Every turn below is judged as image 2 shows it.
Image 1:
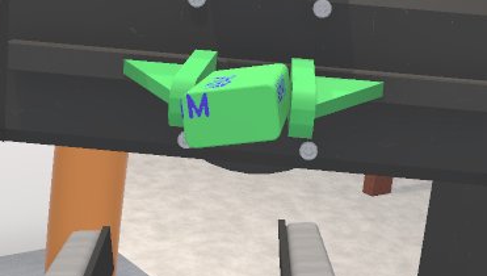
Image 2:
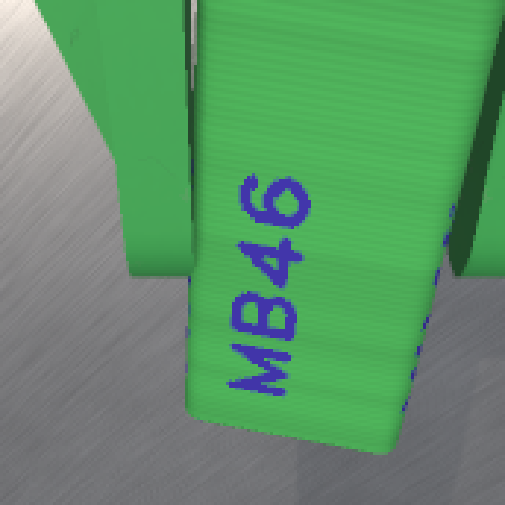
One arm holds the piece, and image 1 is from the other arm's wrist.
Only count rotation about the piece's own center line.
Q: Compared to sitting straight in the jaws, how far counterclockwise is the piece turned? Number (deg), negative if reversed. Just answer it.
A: -12.2
